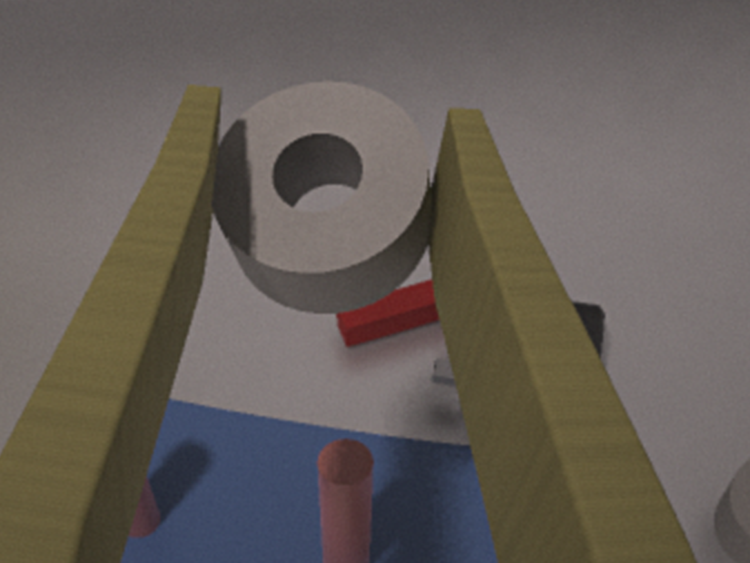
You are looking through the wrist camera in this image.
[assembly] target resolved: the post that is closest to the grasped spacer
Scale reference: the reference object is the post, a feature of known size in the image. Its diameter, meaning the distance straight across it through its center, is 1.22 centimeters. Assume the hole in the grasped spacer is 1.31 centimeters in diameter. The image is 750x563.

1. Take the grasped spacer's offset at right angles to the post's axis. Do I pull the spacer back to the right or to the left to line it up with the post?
right

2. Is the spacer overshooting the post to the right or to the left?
left

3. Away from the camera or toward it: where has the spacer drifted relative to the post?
Toward it

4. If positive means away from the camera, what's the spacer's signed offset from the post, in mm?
-2.3 mm

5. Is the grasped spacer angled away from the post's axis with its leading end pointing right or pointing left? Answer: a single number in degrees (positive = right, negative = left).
+6.3

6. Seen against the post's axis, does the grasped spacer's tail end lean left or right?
left

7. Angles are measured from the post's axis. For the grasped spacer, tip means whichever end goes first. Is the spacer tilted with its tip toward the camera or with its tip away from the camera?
It's tilted 16.4° with its tip away from the camera.

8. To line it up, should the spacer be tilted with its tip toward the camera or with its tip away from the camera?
Tilt it 16.4° with its tip toward the camera.

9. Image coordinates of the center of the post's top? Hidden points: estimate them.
[345, 461]

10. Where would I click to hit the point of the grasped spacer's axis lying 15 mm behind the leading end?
[317, 172]

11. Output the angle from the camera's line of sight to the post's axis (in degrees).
29.5°

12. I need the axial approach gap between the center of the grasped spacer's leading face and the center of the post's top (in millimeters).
80.3 mm

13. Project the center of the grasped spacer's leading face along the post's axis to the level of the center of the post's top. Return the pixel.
[337, 471]
